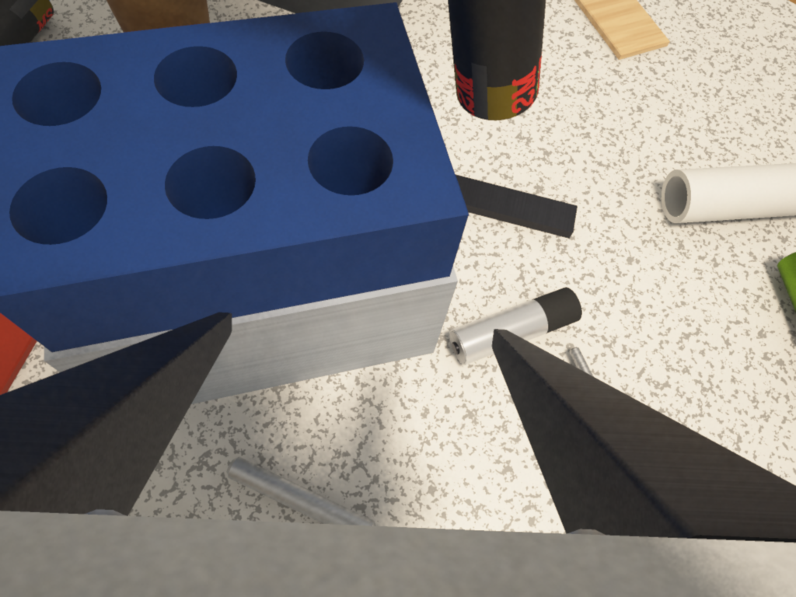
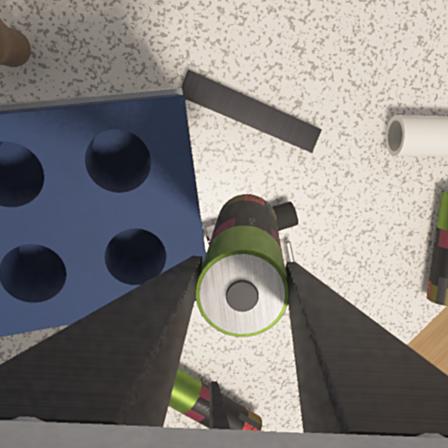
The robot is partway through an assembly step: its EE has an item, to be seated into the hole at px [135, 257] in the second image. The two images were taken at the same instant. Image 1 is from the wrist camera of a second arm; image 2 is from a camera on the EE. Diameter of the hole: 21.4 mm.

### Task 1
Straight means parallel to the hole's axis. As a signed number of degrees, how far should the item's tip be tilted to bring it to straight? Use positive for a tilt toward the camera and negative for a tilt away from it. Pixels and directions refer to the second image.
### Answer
+5°
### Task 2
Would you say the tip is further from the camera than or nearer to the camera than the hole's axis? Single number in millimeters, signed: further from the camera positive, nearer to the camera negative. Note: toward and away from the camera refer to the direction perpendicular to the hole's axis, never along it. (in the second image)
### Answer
-1
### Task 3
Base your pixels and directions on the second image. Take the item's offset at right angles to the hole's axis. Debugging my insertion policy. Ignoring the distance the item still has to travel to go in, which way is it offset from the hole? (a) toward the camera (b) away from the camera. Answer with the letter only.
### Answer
a
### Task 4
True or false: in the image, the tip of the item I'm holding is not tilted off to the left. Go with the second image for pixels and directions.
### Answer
True
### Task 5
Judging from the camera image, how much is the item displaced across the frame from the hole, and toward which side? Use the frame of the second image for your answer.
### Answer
41 mm toward the right
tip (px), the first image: [497, 89]
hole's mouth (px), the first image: [350, 159]
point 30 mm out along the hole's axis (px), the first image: [349, 68]
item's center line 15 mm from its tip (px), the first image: [496, 42]
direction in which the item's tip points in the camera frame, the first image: [0.14, 0.42, 0.90]
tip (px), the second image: [247, 222]
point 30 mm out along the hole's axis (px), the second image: [135, 288]
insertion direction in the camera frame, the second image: [-0.25, -0.27, 0.93]
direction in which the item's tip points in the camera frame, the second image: [-0.04, -0.26, 0.97]
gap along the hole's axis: 8 mm
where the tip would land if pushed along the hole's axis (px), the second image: [242, 217]
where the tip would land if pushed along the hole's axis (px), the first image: [490, 111]
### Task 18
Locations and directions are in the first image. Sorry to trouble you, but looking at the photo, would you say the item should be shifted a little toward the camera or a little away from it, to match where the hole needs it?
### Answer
toward
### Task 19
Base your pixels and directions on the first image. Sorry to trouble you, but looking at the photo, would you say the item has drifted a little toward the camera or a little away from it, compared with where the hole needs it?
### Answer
away
